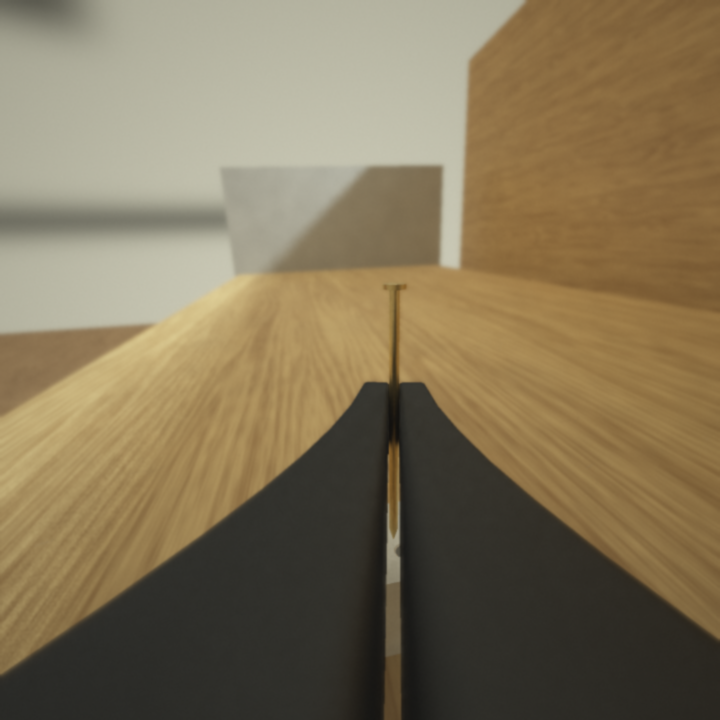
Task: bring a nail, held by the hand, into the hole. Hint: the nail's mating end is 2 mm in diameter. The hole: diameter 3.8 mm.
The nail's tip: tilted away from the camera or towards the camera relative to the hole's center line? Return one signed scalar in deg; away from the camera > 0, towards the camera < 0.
-1
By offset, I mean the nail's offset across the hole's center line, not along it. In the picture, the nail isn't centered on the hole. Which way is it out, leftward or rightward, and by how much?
Leftward, 2.3 mm
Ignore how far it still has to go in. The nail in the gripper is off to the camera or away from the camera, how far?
To the camera, 1.5 mm.
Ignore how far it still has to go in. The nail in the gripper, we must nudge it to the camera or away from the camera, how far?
Away from the camera, 1.5 mm.
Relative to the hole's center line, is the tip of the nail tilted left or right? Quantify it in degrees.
left, 1°
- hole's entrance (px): (403,550)
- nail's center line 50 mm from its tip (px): (394,318)
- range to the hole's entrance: 9.7 cm
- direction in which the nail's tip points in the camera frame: [0.02, 0.96, 0.29]
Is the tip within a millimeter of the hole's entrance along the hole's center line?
no
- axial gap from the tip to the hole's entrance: 4.8 mm
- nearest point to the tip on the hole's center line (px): (403,533)
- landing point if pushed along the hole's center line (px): (393,555)
